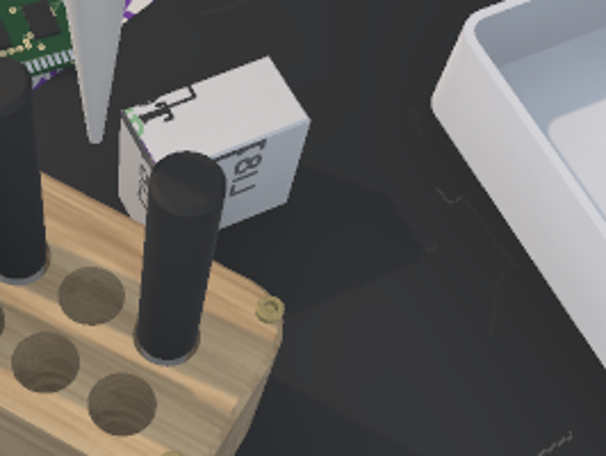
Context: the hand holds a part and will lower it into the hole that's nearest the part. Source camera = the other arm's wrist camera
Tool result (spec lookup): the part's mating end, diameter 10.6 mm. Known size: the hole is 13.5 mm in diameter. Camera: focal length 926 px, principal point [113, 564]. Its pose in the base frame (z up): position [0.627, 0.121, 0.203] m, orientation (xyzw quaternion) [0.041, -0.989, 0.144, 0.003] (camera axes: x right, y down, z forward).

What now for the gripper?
It's lined up and straight, so slide it straight in.

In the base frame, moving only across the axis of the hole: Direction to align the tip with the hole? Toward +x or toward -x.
+x

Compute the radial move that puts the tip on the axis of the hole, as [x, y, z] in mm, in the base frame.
[0.9, -0.4, 0.0]

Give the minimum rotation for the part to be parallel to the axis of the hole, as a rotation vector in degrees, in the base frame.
[0, 0, 0]

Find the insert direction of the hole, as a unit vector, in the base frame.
[0.00, 0.00, -1.00]

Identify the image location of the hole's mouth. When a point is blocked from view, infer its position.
[91, 295]

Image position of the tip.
[95, 138]

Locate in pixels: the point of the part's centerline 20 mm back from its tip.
[95, 30]

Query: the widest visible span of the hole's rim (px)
67 px

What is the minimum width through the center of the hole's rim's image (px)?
58 px

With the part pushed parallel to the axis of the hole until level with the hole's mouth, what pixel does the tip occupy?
[95, 297]

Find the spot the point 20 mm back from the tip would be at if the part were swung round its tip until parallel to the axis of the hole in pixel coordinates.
[95, 30]
